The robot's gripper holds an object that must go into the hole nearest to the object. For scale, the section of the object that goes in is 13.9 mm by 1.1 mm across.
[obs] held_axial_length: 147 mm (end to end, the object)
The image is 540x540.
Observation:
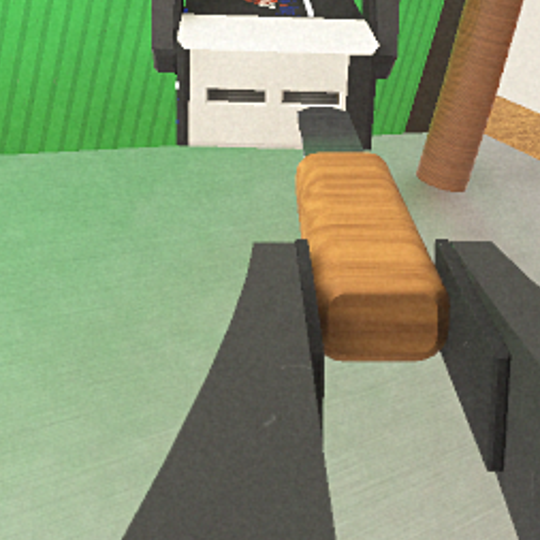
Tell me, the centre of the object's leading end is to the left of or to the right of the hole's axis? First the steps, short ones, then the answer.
Tip at (320, 107), hole at (311, 98)
Gap along the axis ≈ 8.6 mm
Pushed straight in, it lands at (318, 98)
Its miss has a component of 6.9 px right
Scale that way ≈ 3.47 px/mm
Offset = 6.9 / 3.47 = 2.0 mm
Answer: right
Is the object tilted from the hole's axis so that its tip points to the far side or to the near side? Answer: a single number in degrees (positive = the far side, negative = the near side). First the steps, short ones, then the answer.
Tip at (320, 107)
50 mm back along its center line: (333, 151)
If it were straight, that would be at (338, 173)
The difference has a component of 21.6 px to the near side
At about 3.99 px/mm, that's 21.6 / 3.99 = 5.4 mm
Its rear end leans asin(5.4 / 50) = 6° that way, so its tip points to the far side
Answer: +6
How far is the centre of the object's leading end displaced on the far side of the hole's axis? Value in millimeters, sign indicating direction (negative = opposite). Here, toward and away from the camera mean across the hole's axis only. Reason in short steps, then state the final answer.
Tip at (320, 107), hole at (311, 98)
Gap along the axis ≈ 8.6 mm
Pushed straight in, it lands at (318, 98)
Its miss has a component of 2.0 px to the far side
Scale that way ≈ 3.3 px/mm
Offset = 2.0 / 3.3 = 0.6 mm
Answer: +0.6
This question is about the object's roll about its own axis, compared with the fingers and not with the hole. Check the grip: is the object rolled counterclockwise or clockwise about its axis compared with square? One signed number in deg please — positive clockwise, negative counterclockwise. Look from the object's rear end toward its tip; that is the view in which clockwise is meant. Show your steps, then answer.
Across its tip, its midline runs from (309, 107) to (332, 107)
Square in the fingers, that would run from (309, 107) to (332, 107)
So it's rolled about 0°
Answer: 0
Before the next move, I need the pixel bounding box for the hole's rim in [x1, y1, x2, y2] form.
[282, 91, 340, 105]
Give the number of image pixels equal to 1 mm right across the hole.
3.5
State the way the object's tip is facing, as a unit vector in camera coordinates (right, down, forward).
[-0.01, -0.23, 0.97]
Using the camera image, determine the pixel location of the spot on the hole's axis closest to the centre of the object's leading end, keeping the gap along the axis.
(313, 107)
